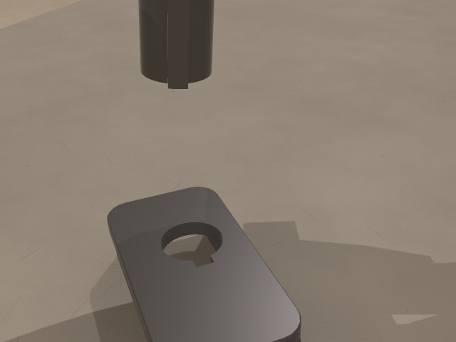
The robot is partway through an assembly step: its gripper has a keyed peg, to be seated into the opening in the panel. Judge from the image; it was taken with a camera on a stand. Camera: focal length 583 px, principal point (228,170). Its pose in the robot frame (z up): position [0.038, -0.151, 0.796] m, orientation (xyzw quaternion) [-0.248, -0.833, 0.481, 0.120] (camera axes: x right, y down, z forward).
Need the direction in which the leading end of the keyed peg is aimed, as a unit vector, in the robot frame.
[0.07, -0.06, -1.00]
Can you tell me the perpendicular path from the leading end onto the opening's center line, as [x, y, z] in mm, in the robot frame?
[0.1, 0.3, 0.0]
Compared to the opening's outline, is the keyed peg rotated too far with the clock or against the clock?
with
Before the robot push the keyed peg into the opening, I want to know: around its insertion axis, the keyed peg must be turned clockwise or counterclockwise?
Counterclockwise
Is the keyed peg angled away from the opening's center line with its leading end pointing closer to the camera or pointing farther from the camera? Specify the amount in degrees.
Farther, 1°
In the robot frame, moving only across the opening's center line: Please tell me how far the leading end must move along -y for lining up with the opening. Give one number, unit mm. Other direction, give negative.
-0.3
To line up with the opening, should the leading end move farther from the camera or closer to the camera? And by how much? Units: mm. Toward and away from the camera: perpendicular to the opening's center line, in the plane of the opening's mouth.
Closer, 0.3 mm
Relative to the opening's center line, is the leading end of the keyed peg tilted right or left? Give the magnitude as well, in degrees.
Left, 5°
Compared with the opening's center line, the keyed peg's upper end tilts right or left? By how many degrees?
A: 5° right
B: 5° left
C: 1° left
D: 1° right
A
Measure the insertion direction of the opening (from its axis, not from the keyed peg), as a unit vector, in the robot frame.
[0.00, 0.00, -1.00]
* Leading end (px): (176,69)
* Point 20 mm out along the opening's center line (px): (187,195)
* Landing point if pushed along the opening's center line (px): (191,239)
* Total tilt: 5°
